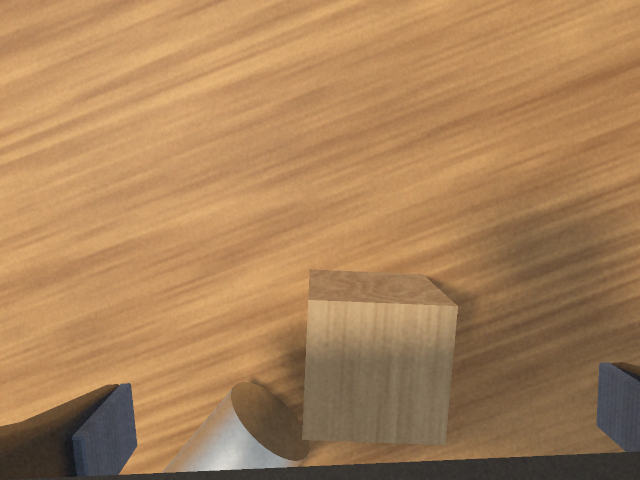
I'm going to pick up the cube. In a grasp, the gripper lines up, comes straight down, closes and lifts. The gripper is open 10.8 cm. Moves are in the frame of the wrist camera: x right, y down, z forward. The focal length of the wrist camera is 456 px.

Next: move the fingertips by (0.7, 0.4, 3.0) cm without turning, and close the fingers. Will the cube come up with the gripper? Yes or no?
No

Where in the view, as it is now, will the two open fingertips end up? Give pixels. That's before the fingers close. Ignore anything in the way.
(197, 389) and (558, 373)

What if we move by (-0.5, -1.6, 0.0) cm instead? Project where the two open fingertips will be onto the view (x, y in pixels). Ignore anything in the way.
(111, 347) and (573, 327)
